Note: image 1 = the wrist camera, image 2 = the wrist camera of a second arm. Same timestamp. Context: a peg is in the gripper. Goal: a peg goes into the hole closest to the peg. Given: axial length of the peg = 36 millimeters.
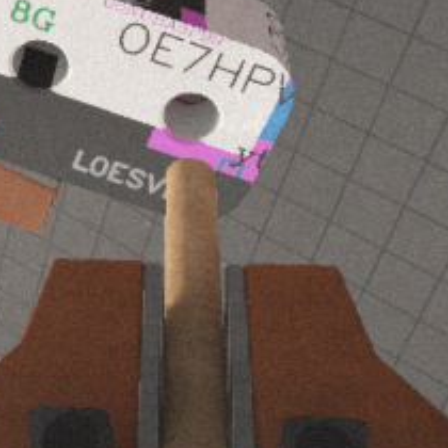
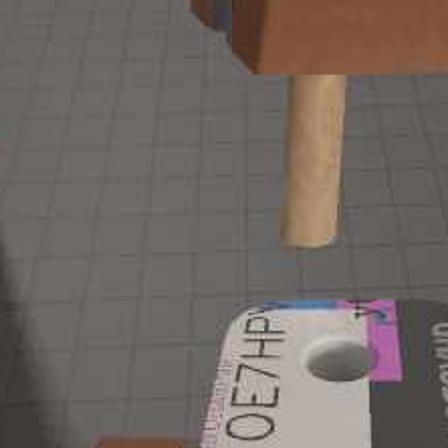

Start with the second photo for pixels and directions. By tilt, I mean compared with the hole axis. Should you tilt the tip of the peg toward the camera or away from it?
away
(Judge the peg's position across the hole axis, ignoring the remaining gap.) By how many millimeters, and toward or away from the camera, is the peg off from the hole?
1.3 mm toward the camera.
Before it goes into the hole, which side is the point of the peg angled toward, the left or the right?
It's angled toward the left.
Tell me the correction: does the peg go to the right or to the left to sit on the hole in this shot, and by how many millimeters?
To the right, 3.3 millimeters
